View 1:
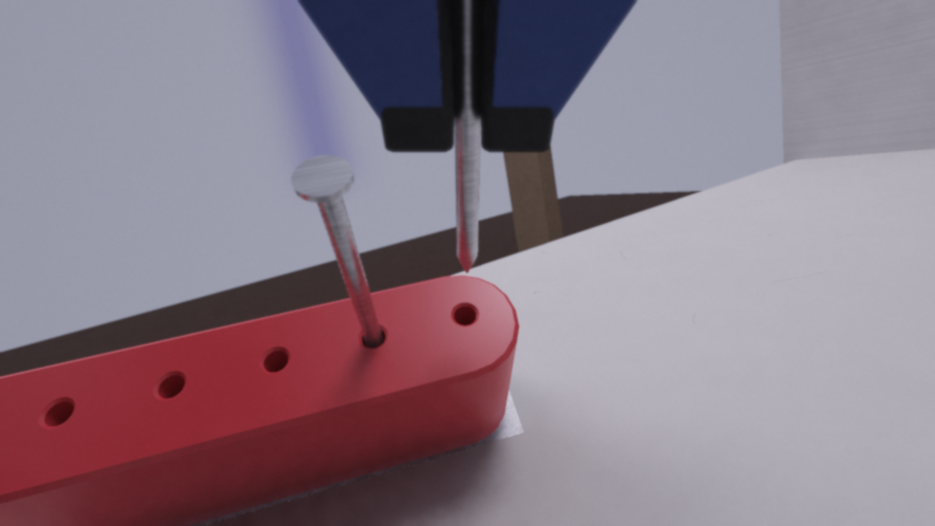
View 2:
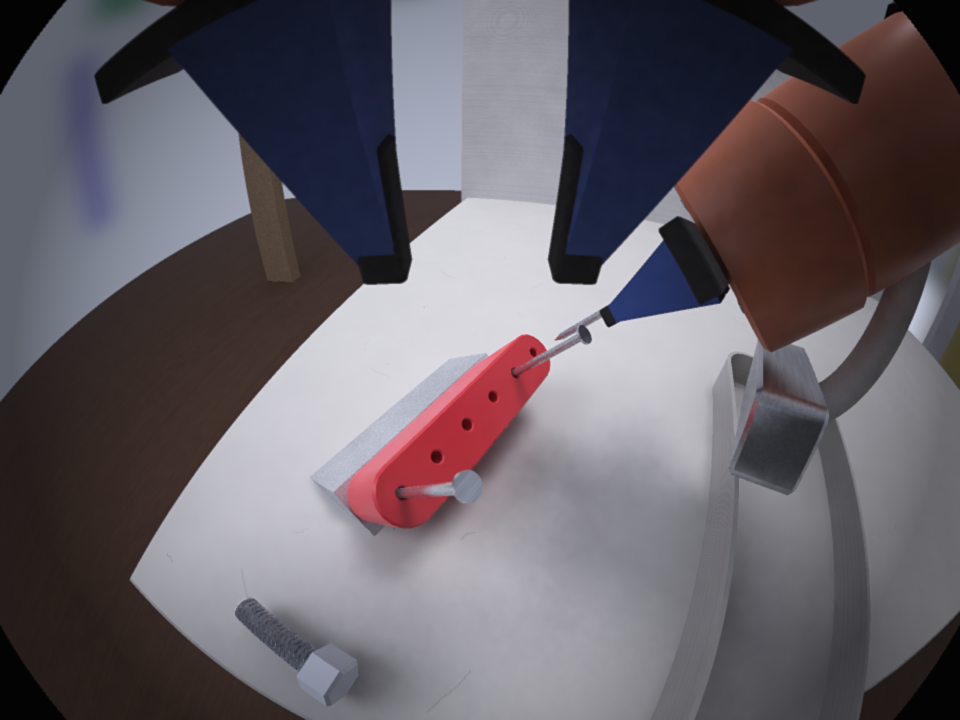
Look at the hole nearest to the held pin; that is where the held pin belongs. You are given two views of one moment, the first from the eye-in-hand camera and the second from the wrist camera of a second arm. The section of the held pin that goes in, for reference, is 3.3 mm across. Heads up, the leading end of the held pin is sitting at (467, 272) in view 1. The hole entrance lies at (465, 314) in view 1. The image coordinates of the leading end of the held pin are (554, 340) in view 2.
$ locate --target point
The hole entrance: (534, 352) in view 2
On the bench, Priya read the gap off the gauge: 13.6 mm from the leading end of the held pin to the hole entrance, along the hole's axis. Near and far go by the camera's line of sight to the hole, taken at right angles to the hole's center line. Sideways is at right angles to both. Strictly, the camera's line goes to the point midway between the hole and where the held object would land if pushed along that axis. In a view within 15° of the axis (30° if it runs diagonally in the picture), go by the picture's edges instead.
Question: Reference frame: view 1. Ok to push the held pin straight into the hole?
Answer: Yes. It's lined up and straight, so slide it straight in.
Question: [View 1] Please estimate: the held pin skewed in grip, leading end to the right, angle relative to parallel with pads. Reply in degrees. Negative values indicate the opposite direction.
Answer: 0
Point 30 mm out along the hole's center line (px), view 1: (464, 203)
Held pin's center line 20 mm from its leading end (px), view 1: (467, 185)
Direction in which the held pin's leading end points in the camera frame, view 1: [0.00, 0.61, 0.79]
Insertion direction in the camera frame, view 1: [0.00, 0.61, 0.79]
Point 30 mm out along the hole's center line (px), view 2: (581, 324)
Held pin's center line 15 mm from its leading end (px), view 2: (579, 325)
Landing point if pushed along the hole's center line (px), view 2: (534, 352)
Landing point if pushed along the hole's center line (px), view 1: (467, 314)
